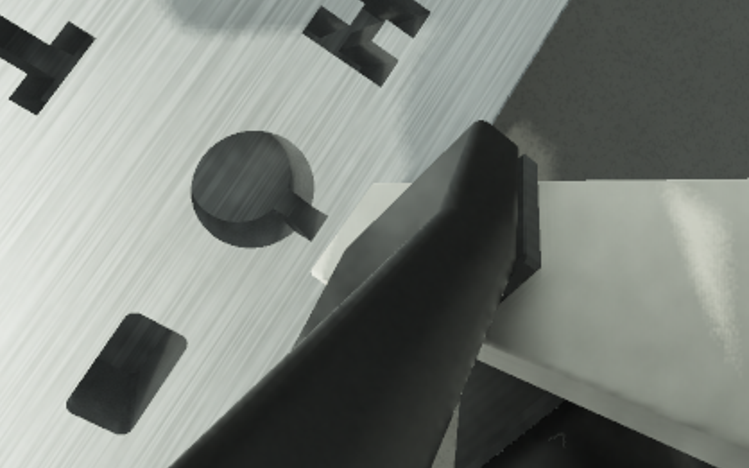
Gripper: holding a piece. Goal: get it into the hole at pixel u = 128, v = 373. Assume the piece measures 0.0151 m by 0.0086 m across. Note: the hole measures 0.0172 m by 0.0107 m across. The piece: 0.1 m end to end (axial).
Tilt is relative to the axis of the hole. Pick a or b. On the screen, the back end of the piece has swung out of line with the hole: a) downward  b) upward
b
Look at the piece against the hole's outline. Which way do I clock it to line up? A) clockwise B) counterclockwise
B
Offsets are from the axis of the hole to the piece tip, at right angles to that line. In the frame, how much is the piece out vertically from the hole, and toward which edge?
23 mm, toward the top edge
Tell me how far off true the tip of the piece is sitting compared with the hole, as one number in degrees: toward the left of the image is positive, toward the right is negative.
5°
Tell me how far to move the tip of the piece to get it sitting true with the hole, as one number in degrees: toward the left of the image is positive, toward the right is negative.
-5°
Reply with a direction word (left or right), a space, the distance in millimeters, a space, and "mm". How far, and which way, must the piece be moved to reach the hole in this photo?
left 31 mm
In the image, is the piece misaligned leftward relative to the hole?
No
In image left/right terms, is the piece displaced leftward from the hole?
No
